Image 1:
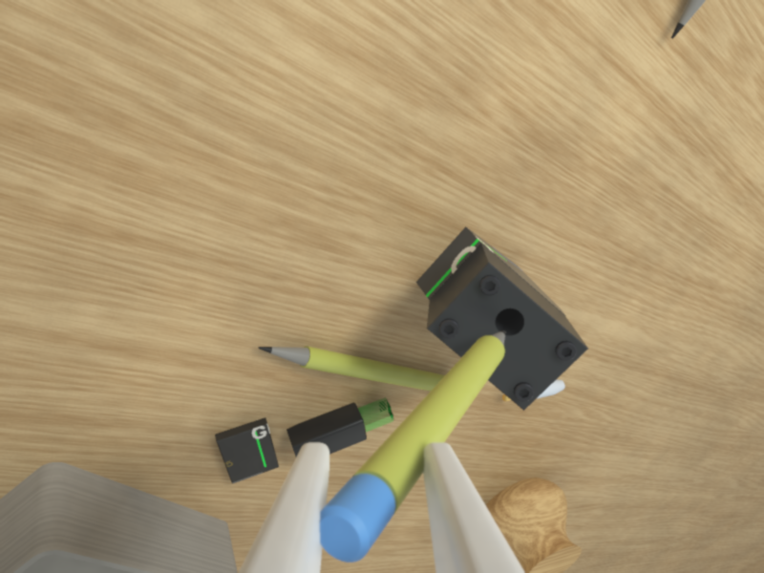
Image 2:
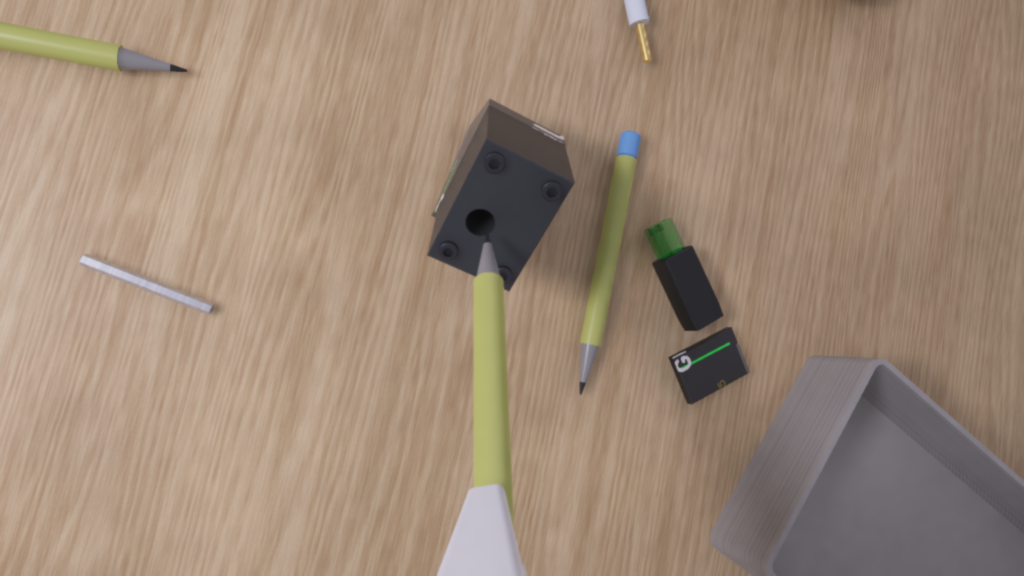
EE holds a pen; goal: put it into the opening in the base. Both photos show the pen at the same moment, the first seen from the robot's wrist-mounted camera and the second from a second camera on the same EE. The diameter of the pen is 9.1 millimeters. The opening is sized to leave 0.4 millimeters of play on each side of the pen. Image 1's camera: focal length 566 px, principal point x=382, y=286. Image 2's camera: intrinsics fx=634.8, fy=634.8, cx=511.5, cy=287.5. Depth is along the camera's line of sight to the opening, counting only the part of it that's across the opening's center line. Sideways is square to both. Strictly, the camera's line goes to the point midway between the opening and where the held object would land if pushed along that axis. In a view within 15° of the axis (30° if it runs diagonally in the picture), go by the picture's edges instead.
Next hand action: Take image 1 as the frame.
Tilt the pen's rear end 15° to the right and 8° further from the camera, pivoting on its leading end. Shift the pen 0.28 cm to the right and 0.10 cm nearer to the camera. Then slide it straight in.
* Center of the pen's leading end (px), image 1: x=504, y=331
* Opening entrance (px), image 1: x=509, y=322
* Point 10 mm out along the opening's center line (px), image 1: x=513, y=331
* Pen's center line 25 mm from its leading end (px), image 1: x=486, y=353
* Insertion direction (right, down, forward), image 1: [0.11, -0.24, 0.97]
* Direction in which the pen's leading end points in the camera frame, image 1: [0.40, -0.18, 0.90]
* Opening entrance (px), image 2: x=480, y=222
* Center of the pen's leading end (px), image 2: x=487, y=233
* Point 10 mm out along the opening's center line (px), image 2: x=479, y=235
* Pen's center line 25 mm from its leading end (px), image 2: x=488, y=291
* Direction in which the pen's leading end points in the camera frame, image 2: [-0.04, -0.74, 0.67]
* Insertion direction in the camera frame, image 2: [-0.01, -0.51, 0.86]
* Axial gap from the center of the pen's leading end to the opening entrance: 0.49 cm
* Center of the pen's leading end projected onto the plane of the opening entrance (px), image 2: x=487, y=227
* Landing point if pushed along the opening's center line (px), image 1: x=502, y=327
